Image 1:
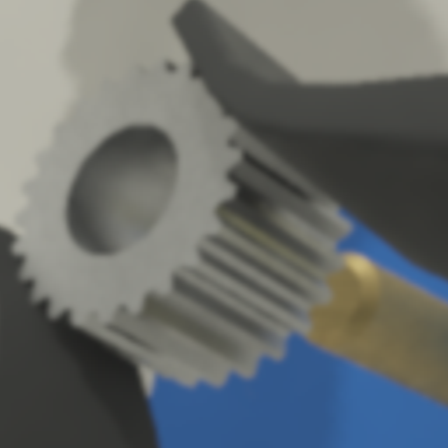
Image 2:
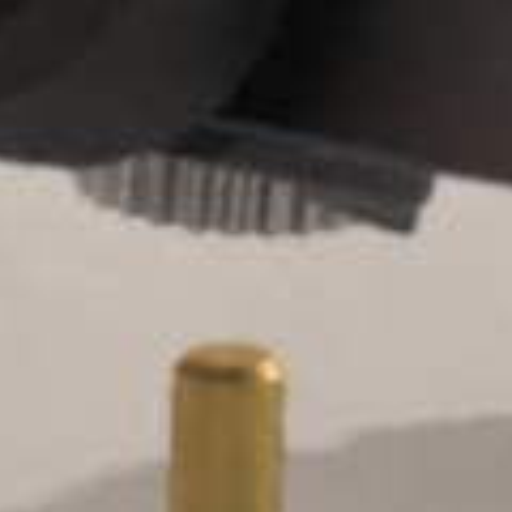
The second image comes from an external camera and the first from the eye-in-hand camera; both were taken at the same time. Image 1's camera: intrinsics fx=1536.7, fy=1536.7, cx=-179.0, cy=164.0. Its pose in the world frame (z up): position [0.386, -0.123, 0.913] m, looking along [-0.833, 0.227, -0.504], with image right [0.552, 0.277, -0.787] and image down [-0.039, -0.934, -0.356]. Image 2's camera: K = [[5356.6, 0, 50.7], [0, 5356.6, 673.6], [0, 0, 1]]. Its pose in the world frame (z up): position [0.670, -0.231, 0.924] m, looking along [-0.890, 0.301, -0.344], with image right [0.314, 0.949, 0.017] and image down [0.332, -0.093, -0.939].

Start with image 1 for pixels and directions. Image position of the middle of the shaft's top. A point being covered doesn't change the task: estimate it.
(328, 296)
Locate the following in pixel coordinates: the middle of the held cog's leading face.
(228, 255)
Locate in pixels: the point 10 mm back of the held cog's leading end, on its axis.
(153, 209)
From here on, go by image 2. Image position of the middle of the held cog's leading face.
(224, 195)
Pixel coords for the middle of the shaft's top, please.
(229, 354)
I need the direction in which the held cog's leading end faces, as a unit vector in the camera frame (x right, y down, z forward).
[-0.08, 0.93, 0.35]
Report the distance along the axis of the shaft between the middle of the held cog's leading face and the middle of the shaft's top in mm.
12.6 mm
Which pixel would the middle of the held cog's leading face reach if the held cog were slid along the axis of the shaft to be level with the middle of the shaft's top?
(219, 353)
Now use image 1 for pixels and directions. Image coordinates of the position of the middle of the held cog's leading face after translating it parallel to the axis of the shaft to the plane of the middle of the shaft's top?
(321, 302)
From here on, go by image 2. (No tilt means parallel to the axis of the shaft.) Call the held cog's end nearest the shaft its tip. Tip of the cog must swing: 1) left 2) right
2
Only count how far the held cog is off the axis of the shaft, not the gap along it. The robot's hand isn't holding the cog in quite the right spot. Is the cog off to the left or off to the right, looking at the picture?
It's off to the left.
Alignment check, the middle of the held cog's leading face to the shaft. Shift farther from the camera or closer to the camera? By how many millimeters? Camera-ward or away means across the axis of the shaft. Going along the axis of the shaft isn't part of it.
0.4 mm closer
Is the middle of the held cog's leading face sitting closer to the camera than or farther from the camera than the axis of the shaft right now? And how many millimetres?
0.4 mm farther
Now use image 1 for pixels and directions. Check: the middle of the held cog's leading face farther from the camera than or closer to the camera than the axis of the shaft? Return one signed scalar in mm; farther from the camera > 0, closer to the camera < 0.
0.4
